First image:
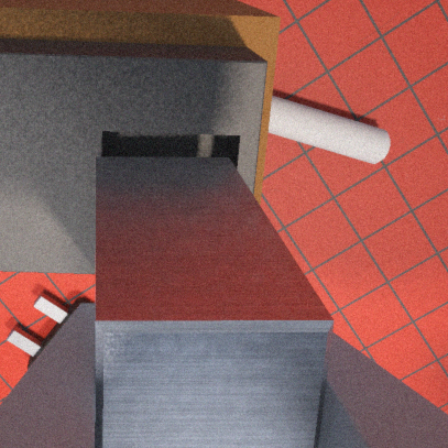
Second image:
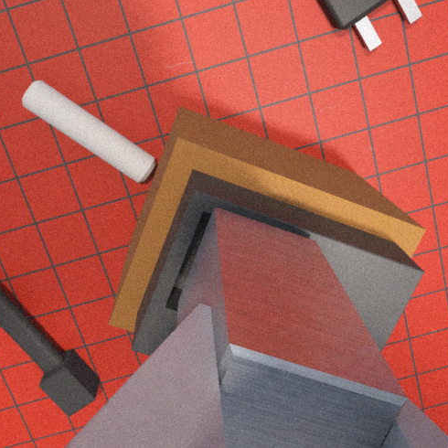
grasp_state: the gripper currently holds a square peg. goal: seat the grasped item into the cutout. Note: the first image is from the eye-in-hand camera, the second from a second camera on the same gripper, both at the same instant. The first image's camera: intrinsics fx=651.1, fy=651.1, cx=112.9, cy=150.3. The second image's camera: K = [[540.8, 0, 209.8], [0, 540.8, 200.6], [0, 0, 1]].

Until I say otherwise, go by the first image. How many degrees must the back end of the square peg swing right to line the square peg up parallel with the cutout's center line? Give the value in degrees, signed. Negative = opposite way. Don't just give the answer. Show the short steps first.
Tip at (159, 216)
50 mm back along its center line: (184, 318)
If it were straight, that would be at (178, 319)
The difference has a component of 6.2 px right
At about 5.26 px/mm, that's 6.2 / 5.26 = 1.2 mm
Its back end leans asin(1.2 / 50) = 1° that way, so its tip points left
Answer: -1

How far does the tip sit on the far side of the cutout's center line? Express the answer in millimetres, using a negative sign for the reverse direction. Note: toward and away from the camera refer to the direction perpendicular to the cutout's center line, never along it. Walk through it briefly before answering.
The first image: tip at (159, 216), cutout at (167, 197)
The second image: tip at (245, 270), cutout at (234, 277)
Let g be the gap along the axis, d the offset away from the first image's camera, and s the offset to the right in the first image
s ≈ -2.9 mm
In the first image it looks 4.5 mm out along the axis: 0.37 g + 0.93 d + 0.02 s = 4.5
In the second image it looks -1.7 mm out along the axis: 0.44 g - 0.85 d - 0.29 s = -1.7
Solving: g = 2.1 mm, d = 4.1 mm
Answer: 4.1

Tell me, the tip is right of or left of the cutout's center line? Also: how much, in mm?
2.9 mm left
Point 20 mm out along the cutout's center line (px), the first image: (174, 228)
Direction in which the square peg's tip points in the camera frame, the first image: [-0.02, -0.29, 0.96]
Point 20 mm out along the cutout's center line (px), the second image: (240, 307)
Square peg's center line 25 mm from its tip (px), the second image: (253, 307)
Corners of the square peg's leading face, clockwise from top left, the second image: (216, 210), (310, 241), (273, 325), (183, 297)
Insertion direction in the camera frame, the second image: [-0.05, -0.30, 0.95]
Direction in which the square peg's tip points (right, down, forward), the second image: [-0.02, -0.29, 0.96]
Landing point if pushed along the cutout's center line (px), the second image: (245, 267)
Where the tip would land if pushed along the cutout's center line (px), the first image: (159, 213)

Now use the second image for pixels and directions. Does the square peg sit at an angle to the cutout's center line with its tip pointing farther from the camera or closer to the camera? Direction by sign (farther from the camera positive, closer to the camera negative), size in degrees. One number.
1
